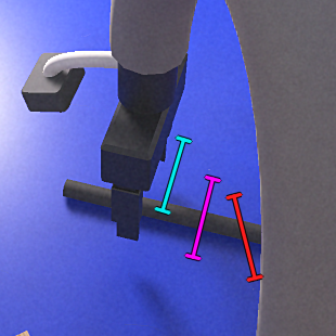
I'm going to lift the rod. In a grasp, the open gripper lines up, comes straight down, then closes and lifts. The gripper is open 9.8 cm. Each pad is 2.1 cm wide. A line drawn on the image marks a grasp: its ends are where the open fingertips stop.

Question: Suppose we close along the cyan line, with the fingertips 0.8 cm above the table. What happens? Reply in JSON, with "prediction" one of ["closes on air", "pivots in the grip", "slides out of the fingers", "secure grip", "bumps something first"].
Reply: {"prediction": "bumps something first"}
